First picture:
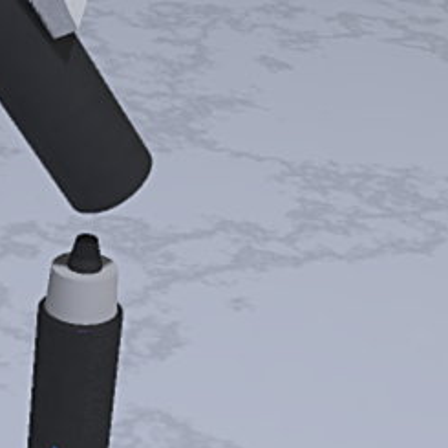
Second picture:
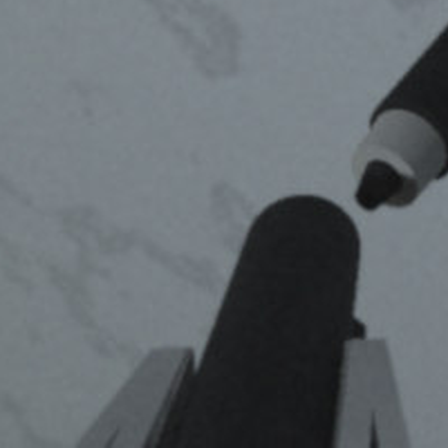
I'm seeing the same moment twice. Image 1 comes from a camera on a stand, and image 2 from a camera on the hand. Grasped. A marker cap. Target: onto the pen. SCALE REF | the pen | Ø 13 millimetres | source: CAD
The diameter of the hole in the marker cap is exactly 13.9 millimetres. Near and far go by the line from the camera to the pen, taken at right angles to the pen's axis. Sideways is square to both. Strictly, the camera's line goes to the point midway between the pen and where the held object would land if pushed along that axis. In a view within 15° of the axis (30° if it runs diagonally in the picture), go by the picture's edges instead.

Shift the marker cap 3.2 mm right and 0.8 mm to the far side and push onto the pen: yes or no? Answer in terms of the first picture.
No. That move goes the wrong way. Tilt the marker cap's tail end 33° right and 15° to the far side, pivoting on its leading end. Move the marker cap 3.2 mm left and 0.8 mm to the far side. Then guide it straight on.
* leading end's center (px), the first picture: [111, 181]
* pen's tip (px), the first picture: [87, 238]
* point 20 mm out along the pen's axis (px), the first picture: [97, 128]
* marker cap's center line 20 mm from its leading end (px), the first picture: [52, 92]
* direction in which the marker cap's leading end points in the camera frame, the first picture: [0.51, 0.61, 0.61]
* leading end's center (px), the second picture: [303, 248]
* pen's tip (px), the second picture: [365, 200]
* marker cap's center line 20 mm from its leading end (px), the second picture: [285, 325]
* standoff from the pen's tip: 11.3 mm
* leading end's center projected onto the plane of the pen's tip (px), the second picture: [346, 194]
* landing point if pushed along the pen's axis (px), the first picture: [105, 241]
